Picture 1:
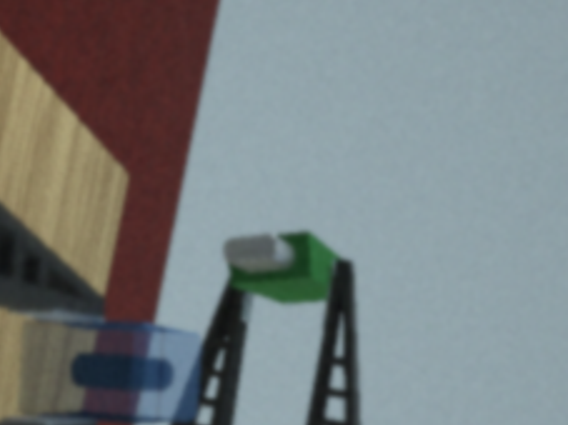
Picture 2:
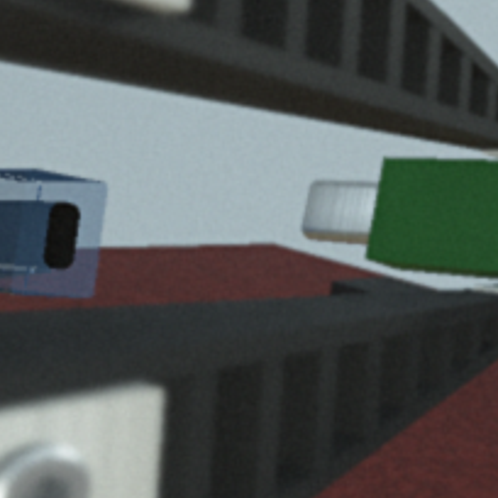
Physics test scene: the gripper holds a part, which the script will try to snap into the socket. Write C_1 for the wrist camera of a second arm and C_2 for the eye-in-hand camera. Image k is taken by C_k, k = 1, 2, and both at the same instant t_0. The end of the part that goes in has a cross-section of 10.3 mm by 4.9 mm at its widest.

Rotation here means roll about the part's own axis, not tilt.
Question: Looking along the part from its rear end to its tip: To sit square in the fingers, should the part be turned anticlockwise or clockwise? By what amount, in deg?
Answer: Anticlockwise, 12 degrees
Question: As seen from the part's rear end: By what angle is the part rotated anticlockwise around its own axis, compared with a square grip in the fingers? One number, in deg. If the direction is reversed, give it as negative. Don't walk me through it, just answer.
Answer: -12
